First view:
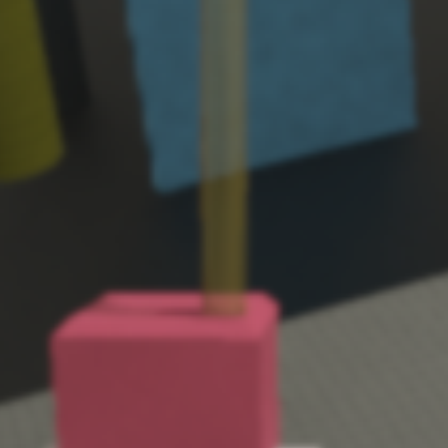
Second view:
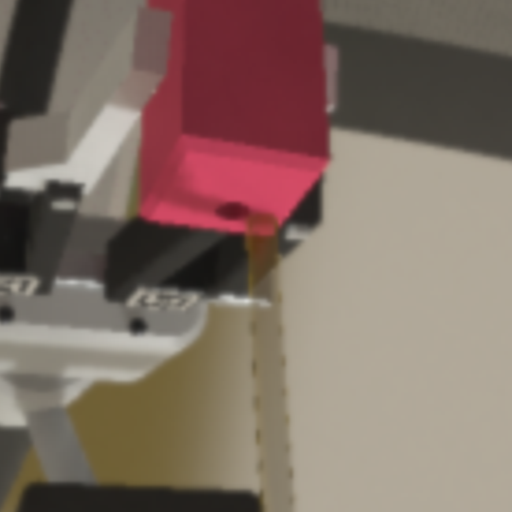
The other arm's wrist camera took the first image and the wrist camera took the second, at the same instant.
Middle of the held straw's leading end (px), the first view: (224, 312)
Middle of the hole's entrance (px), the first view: (180, 312)
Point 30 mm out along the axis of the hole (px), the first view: (176, 21)
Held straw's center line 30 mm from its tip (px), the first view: (222, 17)
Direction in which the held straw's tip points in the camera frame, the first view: [0.00, 0.99, 0.15]
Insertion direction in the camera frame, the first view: [0.00, 0.99, 0.15]
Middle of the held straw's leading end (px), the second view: (262, 220)
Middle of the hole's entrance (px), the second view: (233, 211)
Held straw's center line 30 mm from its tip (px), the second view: (272, 420)
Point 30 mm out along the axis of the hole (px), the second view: (240, 414)
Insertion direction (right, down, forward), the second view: [-0.11, -0.95, 0.30]
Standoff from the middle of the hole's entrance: 0.1 mm
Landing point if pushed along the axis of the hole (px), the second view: (262, 219)
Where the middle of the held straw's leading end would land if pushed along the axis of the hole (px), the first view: (225, 314)

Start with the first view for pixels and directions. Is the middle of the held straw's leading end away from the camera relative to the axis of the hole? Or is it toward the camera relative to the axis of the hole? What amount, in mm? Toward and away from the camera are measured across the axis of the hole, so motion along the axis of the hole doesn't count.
Toward, 1.7 mm

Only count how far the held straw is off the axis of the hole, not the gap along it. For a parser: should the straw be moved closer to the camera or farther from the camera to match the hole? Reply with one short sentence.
It should be moved farther from the camera.

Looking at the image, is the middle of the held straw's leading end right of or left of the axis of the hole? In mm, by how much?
Right, 4.6 mm
